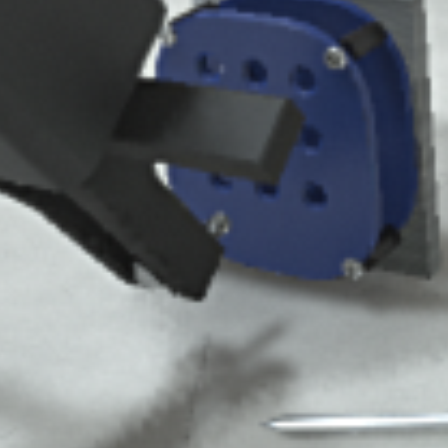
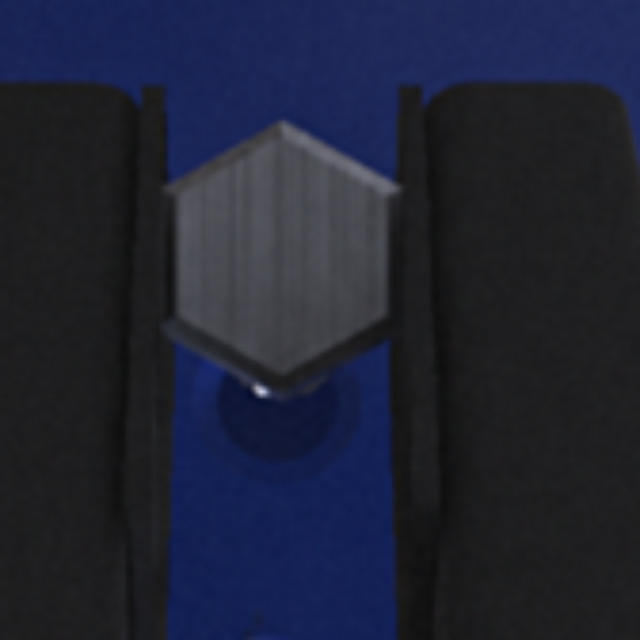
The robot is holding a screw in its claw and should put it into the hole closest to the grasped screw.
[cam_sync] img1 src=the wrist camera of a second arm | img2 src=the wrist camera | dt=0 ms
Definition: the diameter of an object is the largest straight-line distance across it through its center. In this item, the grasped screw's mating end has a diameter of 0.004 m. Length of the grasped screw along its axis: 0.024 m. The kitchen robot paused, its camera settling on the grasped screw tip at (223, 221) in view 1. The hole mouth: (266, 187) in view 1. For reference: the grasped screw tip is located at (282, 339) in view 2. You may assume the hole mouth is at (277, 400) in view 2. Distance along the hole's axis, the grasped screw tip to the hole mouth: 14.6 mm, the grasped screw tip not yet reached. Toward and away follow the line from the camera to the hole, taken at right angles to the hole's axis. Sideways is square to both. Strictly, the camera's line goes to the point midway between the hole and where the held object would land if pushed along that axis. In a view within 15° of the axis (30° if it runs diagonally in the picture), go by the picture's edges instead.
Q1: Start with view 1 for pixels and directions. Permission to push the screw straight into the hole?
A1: Not yet. Shift the screw 0.6 mm toward the top of the picture and 0.7 mm toward the viewer. Then push it straight in.
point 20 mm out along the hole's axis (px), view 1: (206, 229)
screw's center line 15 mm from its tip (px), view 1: (175, 254)
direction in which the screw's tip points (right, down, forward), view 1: [0.49, -0.25, 0.84]
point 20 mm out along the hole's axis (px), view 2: (275, 352)
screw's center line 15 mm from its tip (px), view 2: (282, 290)
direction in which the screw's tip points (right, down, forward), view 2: [0.00, 0.10, 0.99]
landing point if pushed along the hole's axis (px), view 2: (282, 375)
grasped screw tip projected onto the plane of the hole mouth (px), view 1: (265, 191)
